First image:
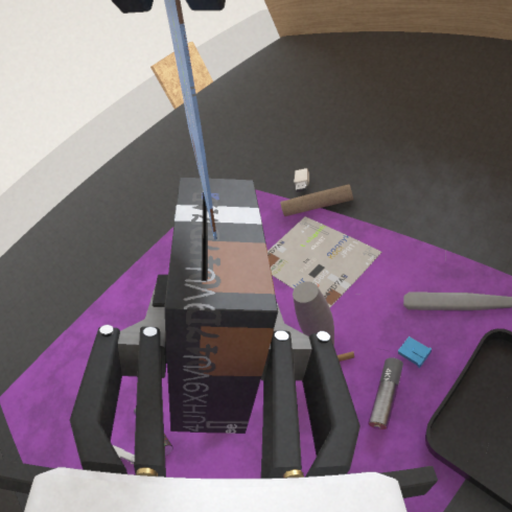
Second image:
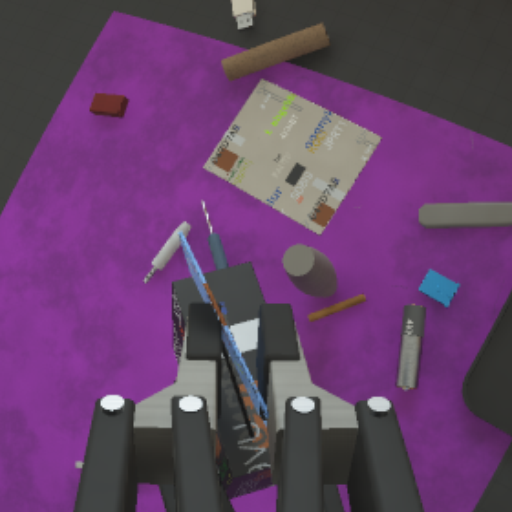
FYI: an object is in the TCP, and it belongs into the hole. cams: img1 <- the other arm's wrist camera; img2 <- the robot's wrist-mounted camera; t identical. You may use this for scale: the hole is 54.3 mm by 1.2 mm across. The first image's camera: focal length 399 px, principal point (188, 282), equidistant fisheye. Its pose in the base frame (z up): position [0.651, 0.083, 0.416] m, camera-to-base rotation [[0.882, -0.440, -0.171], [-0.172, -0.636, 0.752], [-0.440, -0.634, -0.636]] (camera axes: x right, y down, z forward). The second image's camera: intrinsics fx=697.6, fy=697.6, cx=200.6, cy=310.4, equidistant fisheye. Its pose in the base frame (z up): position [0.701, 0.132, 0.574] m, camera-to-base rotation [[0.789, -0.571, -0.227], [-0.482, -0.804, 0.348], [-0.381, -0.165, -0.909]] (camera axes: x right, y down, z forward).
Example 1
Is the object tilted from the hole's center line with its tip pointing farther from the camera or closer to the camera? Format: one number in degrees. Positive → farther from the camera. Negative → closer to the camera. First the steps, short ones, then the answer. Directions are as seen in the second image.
If it were straight, the object would be seen about 20° from end-on
It's seen about 1° from end-on
Its back end leans 20 - 1 = 19° closer to the camera, so its tip points farther from the camera
Final answer: 19
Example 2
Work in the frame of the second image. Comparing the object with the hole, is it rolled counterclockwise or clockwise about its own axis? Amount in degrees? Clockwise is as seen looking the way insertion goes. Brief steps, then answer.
Across its tip, its midline runs from (192, 273) to (256, 408)
Matched to the hole, that would run from (203, 269) to (245, 412)
So it's rolled about 9° counterclockwise
Final answer: 9° counterclockwise
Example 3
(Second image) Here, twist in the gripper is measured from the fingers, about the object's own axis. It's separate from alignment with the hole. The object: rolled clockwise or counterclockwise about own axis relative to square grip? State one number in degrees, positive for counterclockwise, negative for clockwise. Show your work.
Across its tip, its midline runs from (192, 273) to (256, 408)
Square in the fingers, that would run from (225, 266) to (223, 415)
So it's rolled about 26° counterclockwise
Final answer: 26
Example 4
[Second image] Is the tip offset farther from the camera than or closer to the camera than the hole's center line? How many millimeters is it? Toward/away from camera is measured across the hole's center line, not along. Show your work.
The second image: tip at (224, 341), hole at (229, 367)
The first image: tip at (201, 176), hole at (204, 228)
Let g be the gap along the axis, d the offset away from the second image's camera, and s the offset to the right in the second image
s ≈ -3.8 mm
In the second image it looks 8.4 mm out along the axis: 0.31 g + 0.95 d + 0.02 s = 8.4
In the first image it looks 17.5 mm out along the axis: 0.82 g + 0.5 d - 0.26 s = 17.5
Solving: g = 18.3 mm, d = 2.9 mm
Final answer: 2.9 mm farther
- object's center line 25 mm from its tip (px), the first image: (191, 117)
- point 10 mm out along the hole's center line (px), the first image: (205, 204)
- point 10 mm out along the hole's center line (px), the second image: (232, 359)
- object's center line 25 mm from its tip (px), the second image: (226, 341)
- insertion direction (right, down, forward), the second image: [-0.03, 0.38, 0.93]
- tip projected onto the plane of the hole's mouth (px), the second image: (221, 357)
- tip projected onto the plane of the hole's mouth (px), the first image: (199, 221)
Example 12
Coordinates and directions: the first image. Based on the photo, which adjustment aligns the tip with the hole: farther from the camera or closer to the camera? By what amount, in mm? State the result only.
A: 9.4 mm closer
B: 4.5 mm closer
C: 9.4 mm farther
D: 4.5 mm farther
B
